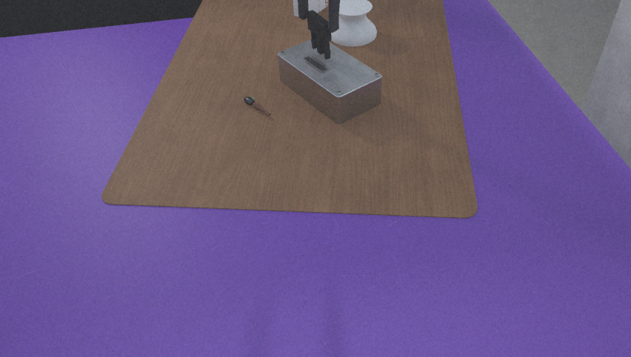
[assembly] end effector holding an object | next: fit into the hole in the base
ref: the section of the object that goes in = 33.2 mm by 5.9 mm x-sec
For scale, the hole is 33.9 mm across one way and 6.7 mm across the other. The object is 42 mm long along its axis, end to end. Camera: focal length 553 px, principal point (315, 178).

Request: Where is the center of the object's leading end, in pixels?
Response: (321, 52)
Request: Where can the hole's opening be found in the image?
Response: (315, 63)
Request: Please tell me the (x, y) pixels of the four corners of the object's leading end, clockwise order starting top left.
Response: (312, 47), (316, 46), (330, 57), (325, 59)
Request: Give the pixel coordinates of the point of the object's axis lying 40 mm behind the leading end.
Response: (318, 19)
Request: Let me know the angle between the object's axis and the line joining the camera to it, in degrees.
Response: 58°
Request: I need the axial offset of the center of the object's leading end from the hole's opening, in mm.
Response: 0.3 mm
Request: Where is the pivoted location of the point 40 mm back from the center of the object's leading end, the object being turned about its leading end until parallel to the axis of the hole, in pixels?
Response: (320, 18)
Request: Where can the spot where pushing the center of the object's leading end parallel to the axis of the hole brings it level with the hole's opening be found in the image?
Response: (321, 53)
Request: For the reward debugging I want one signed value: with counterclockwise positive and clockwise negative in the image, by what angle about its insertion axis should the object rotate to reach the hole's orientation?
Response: 7°
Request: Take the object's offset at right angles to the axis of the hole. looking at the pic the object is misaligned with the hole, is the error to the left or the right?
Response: to the right
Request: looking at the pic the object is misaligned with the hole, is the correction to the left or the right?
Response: to the left
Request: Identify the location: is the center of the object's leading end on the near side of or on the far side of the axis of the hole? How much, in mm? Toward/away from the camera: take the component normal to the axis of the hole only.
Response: far side, 20.8 mm
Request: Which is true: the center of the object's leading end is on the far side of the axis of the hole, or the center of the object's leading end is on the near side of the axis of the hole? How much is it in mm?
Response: far side, 20.8 mm
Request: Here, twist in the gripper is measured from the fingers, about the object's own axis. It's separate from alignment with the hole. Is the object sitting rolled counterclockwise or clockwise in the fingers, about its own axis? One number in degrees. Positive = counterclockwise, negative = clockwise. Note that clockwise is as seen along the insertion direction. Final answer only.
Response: -15
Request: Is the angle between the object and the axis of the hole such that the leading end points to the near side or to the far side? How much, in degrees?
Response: far side, 1°
